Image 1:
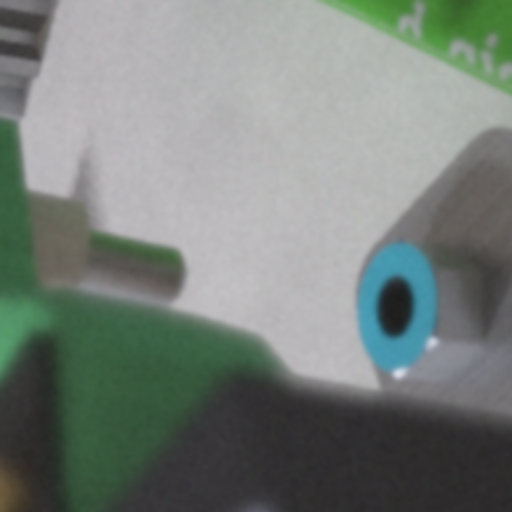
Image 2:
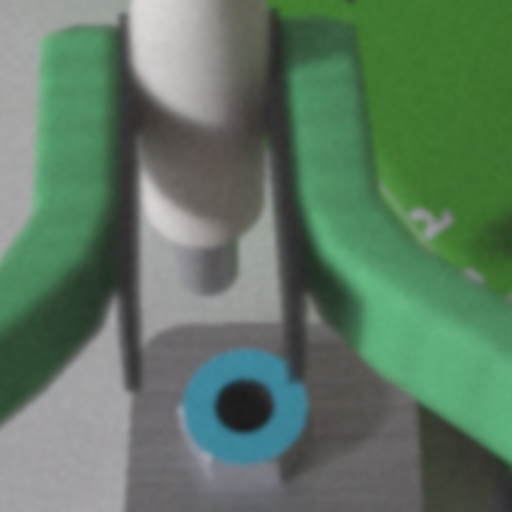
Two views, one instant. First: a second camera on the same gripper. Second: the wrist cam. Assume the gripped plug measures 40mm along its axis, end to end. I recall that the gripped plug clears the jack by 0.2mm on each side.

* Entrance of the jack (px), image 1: [395, 307]
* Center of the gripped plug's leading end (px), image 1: [177, 279]
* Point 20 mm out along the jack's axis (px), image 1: [202, 284]
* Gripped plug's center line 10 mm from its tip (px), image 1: [75, 257]
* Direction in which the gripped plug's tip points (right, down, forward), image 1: [0.93, 0.22, 0.31]
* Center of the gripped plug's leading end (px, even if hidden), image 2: [207, 275]
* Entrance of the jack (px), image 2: [244, 405]
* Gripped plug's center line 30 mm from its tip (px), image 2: [200, 37]
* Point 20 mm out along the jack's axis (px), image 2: [233, 301]
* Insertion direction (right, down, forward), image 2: [0.03, 0.64, 0.77]
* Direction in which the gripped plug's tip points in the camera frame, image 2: [-0.01, 0.69, 0.72]
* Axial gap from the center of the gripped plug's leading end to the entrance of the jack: 21 mm
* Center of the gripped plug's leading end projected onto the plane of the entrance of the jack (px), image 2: [221, 386]
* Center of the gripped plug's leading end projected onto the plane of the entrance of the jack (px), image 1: [375, 302]
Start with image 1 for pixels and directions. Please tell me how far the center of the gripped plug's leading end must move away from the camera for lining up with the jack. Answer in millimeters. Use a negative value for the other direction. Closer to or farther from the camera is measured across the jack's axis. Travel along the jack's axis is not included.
-3
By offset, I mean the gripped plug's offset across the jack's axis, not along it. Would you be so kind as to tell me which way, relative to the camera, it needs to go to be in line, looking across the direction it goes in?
Toward the camera
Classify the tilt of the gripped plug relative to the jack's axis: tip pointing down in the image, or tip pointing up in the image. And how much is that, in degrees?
Down, 5°
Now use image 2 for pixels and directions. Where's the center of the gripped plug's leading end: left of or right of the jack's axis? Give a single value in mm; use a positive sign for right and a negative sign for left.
-2
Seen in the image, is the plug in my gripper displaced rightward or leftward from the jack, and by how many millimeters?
Leftward, 2 mm
